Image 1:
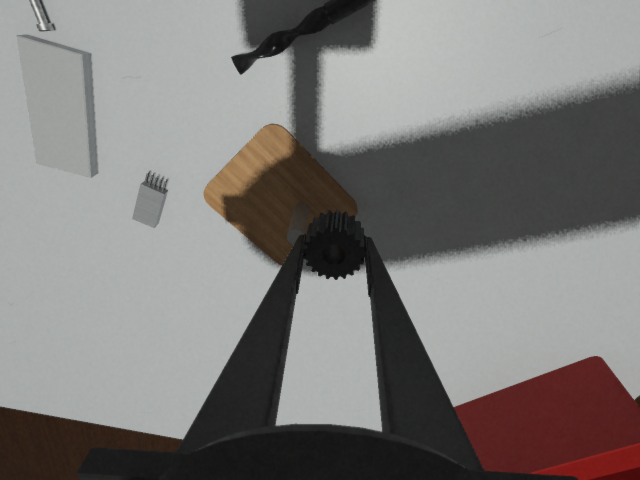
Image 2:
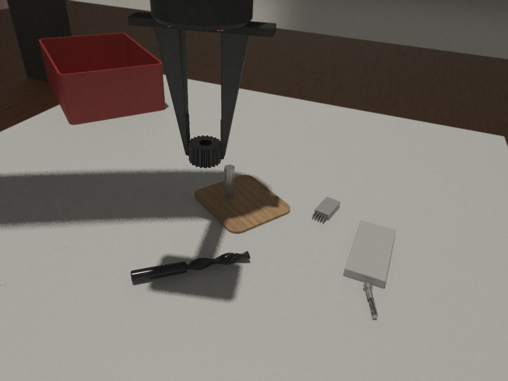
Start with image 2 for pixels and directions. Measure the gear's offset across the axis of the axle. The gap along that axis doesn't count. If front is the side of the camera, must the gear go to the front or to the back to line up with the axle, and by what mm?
To the back, 2.8 mm.
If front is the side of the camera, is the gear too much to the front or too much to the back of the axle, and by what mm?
Too much to the front, 2.8 mm.
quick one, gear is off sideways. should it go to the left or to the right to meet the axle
to the right
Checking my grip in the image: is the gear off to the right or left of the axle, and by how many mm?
Left, 21.4 mm
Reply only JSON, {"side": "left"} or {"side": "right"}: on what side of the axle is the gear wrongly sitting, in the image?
{"side": "left"}
